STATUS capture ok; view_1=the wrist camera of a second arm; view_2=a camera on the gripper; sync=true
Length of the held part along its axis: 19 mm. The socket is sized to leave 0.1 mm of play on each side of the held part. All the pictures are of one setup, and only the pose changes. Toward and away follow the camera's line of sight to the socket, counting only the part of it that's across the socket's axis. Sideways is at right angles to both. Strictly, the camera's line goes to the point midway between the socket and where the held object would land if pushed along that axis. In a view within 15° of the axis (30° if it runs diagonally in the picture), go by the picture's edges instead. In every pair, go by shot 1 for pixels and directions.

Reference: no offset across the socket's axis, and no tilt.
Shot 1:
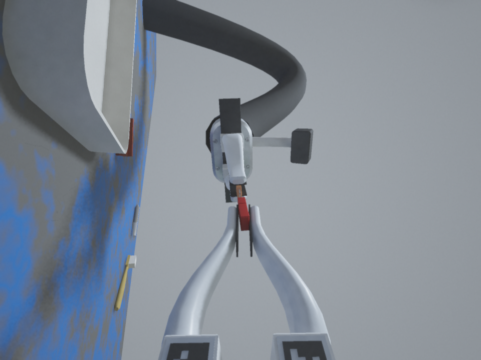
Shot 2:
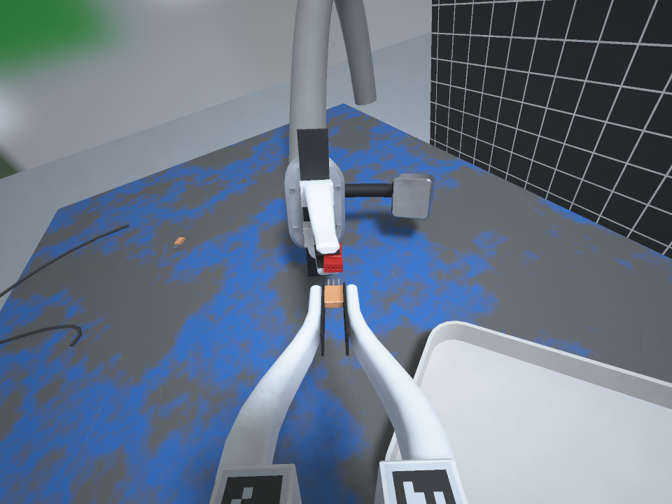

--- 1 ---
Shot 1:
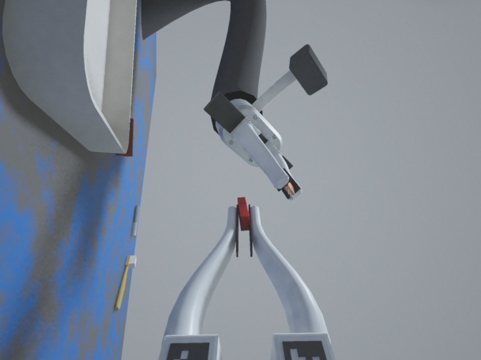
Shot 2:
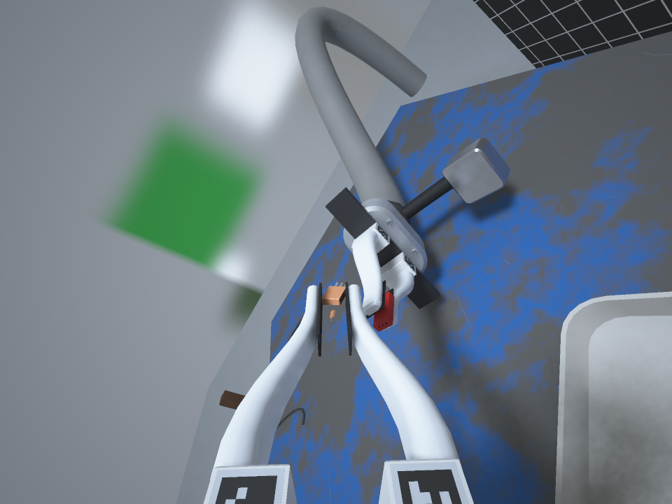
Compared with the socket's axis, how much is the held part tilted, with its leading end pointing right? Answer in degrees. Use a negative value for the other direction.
-12
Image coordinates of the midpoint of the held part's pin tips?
(290, 196)
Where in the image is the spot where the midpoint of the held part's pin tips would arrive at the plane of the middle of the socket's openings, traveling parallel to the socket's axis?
(291, 197)
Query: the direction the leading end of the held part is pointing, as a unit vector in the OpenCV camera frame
[-0.10, 0.46, -0.88]

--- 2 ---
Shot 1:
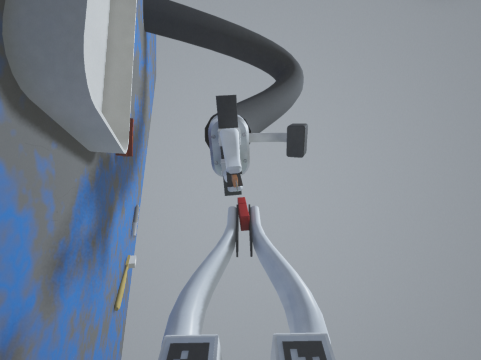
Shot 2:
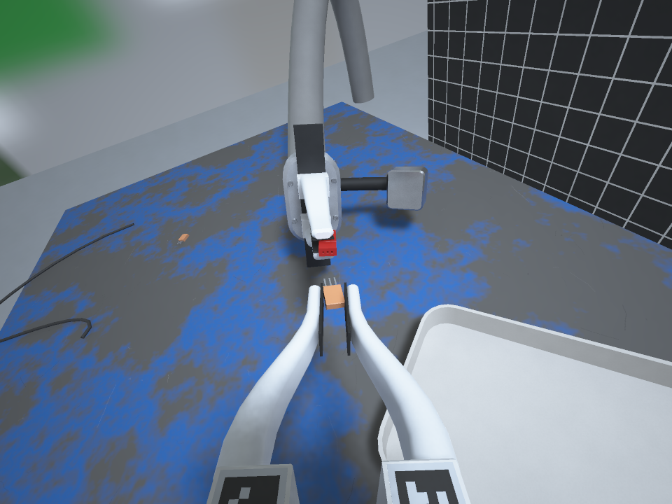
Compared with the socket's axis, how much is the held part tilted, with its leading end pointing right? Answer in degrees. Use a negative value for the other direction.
4
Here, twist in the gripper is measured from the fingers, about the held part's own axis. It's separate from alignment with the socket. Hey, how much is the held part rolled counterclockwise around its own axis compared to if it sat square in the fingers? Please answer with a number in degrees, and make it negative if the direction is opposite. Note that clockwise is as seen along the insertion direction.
0
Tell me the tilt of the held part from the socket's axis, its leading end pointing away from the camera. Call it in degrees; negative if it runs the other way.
9
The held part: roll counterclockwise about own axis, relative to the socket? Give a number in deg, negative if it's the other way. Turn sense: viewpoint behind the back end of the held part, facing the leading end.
-1
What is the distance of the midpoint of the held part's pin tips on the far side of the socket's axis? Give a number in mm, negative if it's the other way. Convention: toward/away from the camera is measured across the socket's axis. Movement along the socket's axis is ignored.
-1.0
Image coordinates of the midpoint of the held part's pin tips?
(237, 187)
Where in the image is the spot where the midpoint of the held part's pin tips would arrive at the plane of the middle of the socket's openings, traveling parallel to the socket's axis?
(239, 202)
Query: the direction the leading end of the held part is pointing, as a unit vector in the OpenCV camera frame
[0.19, 0.53, -0.83]

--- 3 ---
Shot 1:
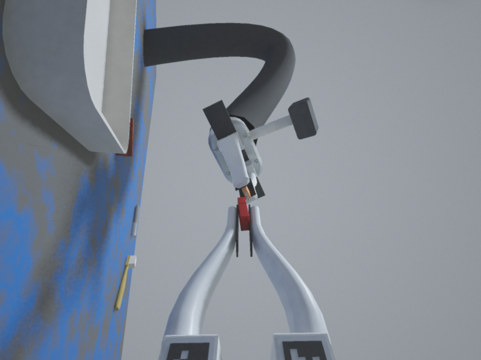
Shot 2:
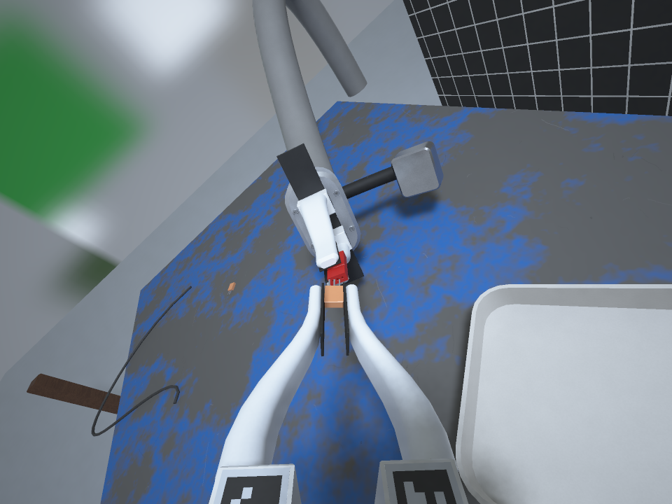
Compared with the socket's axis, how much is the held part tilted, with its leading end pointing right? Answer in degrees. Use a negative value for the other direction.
-1
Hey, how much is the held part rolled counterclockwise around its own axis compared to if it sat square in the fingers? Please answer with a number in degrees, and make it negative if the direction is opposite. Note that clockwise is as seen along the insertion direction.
0
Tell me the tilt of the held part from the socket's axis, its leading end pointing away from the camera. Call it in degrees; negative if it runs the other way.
-2
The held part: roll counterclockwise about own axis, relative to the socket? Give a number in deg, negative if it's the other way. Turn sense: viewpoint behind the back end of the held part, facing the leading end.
-22
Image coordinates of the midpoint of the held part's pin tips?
(247, 198)
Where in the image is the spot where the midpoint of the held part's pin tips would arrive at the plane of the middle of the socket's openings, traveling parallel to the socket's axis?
(248, 203)
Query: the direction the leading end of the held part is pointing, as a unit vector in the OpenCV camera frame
[0.08, 0.38, -0.92]

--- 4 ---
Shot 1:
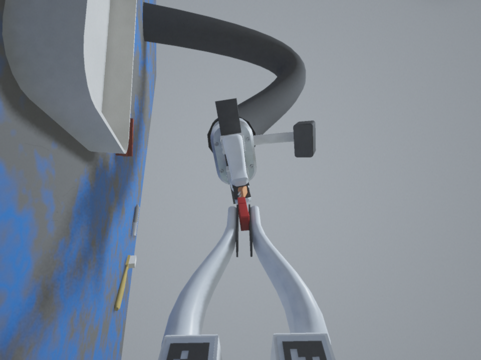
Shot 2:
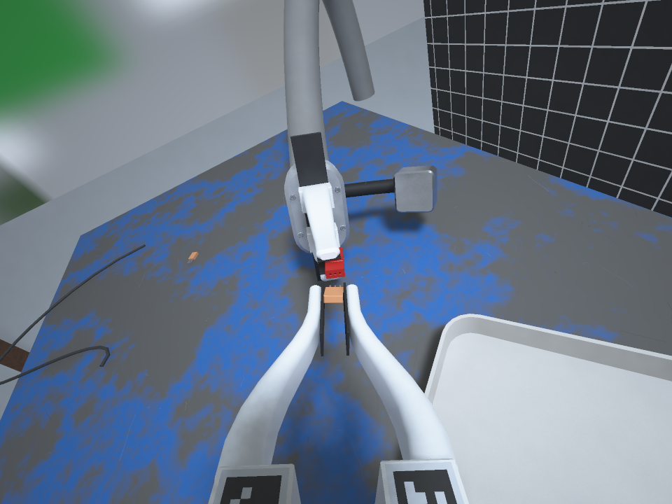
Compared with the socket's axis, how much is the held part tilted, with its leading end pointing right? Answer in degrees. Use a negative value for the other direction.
-19
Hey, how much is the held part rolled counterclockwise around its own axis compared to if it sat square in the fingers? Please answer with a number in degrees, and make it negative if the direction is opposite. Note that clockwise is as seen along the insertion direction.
-1
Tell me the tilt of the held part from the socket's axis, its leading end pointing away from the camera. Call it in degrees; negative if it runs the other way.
-4
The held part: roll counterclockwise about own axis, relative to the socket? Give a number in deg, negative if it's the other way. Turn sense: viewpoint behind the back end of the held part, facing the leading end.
-6
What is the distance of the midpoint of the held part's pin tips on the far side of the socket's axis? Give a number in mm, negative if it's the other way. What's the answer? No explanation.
0.1
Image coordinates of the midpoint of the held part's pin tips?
(238, 198)
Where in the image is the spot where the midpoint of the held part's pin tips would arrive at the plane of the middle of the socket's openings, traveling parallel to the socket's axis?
(239, 204)
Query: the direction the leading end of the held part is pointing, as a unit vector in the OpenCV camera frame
[-0.24, 0.38, -0.89]
